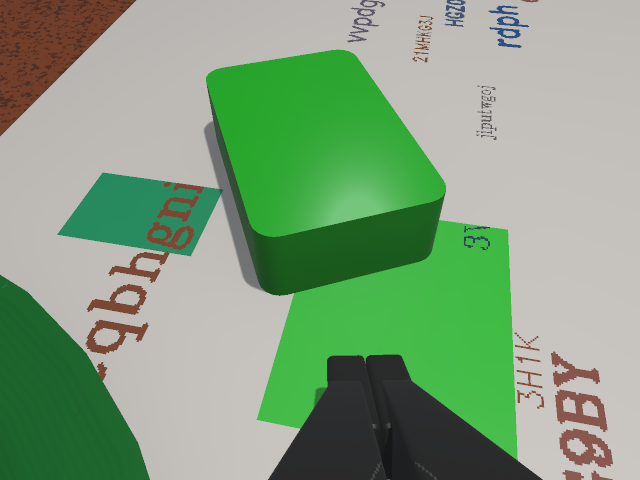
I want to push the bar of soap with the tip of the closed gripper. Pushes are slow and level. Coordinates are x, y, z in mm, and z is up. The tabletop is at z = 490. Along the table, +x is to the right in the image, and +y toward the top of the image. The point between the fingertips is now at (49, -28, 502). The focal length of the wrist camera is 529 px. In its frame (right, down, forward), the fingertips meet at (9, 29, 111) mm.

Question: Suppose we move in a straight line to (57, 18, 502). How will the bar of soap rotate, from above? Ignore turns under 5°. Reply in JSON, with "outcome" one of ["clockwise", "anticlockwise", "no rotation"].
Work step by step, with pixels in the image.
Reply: The push goes from (364, 376) to (384, 217).
In the image, it goes mostly up.
The center of mass is at (312, 156).
The push's line passes right of the center of mass.
Pushing up, right of the center of mass, turns it counterclockwise.
Answer: {"outcome": "anticlockwise"}
